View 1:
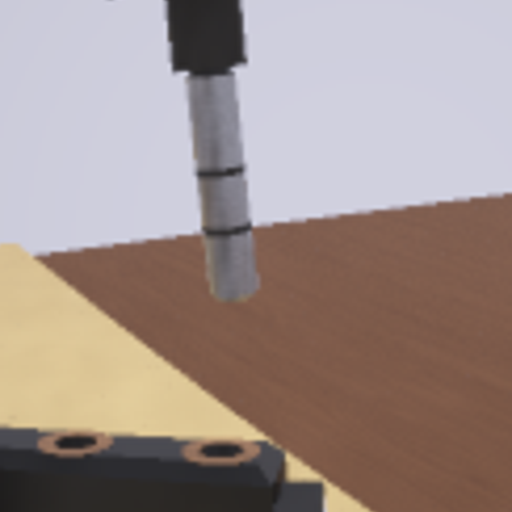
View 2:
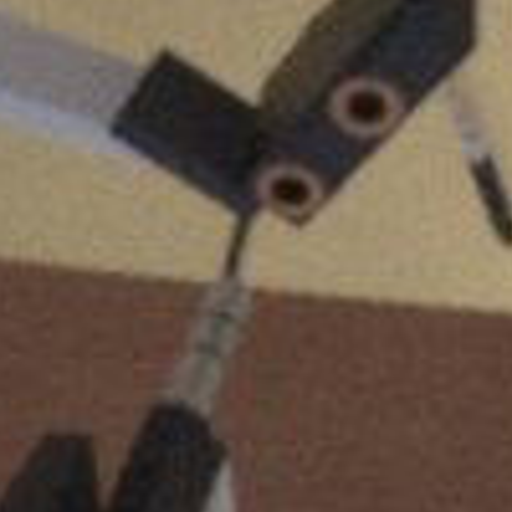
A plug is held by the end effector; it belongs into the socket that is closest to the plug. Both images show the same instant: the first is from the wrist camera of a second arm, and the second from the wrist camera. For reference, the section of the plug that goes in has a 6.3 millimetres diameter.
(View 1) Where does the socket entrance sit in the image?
(221, 450)

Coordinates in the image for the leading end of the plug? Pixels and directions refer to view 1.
(235, 297)

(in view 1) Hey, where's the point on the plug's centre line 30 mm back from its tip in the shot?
(209, 67)

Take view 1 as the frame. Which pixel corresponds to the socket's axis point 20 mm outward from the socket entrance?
(217, 312)

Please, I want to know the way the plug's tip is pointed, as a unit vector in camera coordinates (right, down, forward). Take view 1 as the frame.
[0.08, 0.97, 0.24]

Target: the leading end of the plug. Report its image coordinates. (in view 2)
(232, 290)

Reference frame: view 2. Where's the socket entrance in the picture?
(290, 191)

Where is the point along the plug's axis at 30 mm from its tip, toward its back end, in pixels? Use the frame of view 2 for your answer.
(178, 428)

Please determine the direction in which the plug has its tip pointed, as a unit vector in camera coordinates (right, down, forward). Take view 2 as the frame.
[0.08, -0.51, 0.86]

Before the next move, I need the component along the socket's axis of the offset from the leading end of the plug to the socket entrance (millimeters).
23.0 mm

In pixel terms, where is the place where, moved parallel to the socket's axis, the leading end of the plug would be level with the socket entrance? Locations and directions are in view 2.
(256, 190)

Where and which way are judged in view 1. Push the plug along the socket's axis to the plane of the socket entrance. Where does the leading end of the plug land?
(239, 462)

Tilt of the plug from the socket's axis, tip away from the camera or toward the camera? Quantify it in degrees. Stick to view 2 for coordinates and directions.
Away, 7°

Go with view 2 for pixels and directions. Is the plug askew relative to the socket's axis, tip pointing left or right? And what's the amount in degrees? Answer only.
Right, 5°

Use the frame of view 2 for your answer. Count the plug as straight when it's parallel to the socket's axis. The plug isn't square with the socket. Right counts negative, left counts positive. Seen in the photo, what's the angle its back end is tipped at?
5°

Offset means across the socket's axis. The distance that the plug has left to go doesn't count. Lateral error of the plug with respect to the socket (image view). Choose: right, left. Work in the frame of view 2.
Left

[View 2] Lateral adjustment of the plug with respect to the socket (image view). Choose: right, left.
Right

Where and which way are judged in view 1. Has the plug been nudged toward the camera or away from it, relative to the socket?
Toward it
